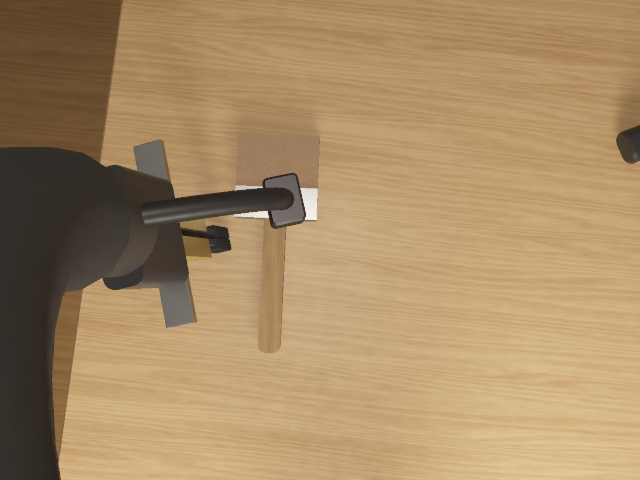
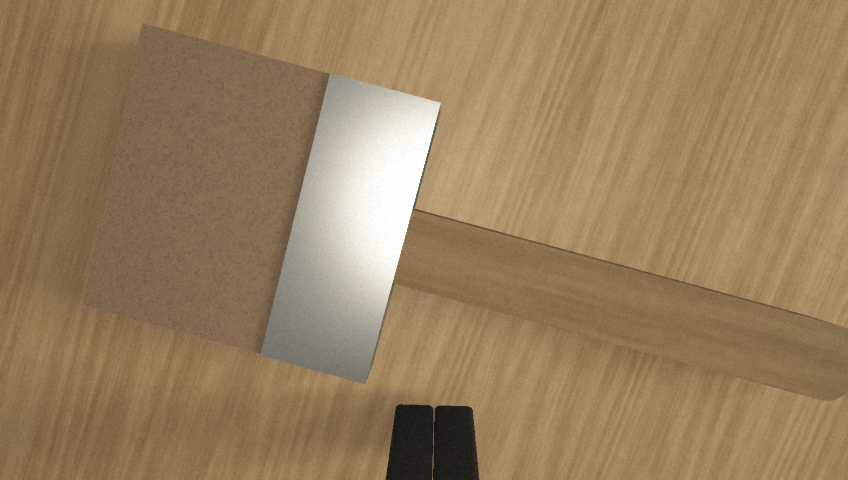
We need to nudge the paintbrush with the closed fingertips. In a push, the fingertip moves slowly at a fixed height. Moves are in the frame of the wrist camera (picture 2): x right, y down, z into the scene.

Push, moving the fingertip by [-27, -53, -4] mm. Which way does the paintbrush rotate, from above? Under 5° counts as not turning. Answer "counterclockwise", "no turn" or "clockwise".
clockwise
